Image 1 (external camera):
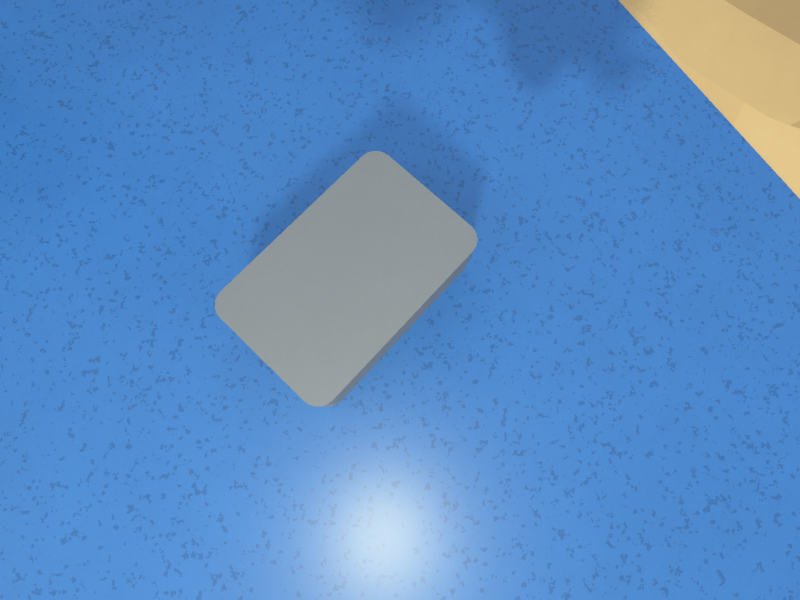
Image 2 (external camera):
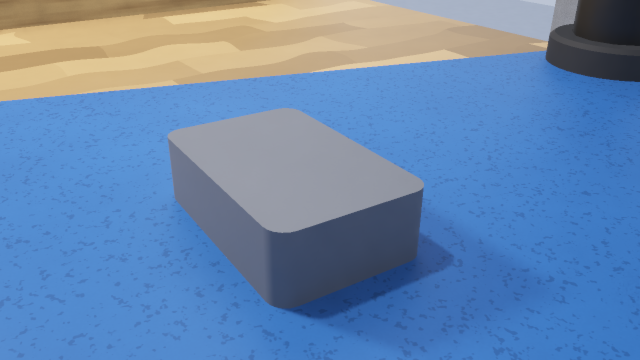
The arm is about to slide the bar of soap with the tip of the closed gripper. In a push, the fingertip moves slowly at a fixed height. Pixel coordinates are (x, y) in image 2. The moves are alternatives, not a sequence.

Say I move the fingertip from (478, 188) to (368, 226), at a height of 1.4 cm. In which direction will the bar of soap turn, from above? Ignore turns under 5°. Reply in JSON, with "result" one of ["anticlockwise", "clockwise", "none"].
{"result": "clockwise"}

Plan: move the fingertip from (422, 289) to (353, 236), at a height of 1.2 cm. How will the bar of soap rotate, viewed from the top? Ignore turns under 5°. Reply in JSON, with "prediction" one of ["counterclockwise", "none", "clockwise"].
{"prediction": "none"}

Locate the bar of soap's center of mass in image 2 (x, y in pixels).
(285, 189)

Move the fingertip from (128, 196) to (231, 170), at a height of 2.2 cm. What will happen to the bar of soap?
It slides, and turns clockwise by about 15° (seen from above).

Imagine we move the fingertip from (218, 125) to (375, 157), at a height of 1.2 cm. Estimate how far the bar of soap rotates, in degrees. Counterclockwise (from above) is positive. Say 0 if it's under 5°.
-41

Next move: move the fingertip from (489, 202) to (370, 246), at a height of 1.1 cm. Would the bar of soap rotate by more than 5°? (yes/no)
yes

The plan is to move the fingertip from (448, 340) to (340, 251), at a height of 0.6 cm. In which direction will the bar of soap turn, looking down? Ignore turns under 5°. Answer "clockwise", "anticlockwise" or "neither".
neither

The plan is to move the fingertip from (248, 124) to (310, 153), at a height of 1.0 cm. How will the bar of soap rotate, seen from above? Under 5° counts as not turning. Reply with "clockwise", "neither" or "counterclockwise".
clockwise

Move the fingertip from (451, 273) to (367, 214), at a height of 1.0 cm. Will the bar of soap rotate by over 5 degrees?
Yes.

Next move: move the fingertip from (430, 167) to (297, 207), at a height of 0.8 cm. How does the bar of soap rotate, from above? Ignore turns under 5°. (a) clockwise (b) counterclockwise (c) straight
a
